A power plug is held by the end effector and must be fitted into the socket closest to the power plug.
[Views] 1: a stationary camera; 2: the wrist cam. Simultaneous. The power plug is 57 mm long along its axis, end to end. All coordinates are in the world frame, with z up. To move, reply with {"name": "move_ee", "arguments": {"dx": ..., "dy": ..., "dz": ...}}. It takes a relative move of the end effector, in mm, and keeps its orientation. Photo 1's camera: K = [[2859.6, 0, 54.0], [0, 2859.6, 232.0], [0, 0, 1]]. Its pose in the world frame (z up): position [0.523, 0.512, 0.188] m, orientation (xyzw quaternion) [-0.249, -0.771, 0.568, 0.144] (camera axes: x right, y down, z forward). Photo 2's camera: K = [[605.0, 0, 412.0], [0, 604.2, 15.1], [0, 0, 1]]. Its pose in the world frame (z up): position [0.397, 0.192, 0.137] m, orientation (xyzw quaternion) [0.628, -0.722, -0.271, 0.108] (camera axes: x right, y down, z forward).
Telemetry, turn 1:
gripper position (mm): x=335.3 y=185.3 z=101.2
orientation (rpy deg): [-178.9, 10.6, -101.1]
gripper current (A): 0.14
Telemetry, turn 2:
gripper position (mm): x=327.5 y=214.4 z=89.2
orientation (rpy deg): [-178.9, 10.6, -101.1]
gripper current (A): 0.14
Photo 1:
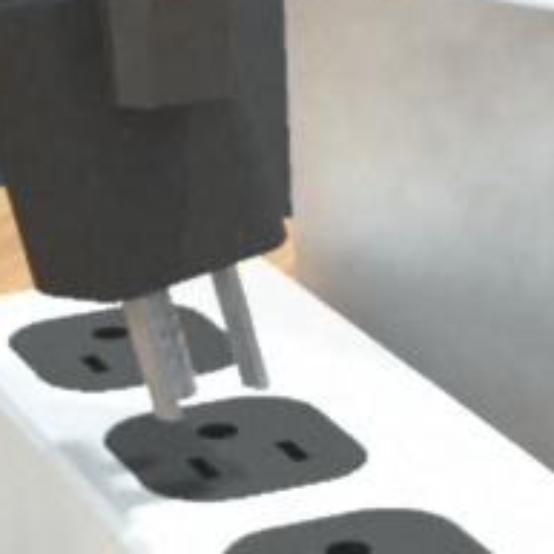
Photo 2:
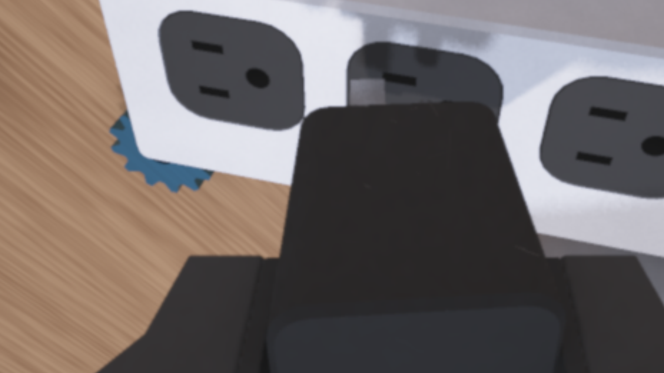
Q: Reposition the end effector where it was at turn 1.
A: {"name": "move_ee", "arguments": {"dx": 7.8, "dy": -29.1, "dz": 12.0}}
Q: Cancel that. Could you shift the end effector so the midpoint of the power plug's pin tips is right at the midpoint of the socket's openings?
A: {"name": "move_ee", "arguments": {"dx": -7.1, "dy": -2.6, "dz": -9.2}}
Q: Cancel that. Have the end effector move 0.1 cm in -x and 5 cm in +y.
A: {"name": "move_ee", "arguments": {"dx": -1.0, "dy": 50.0, "dz": 0.0}}
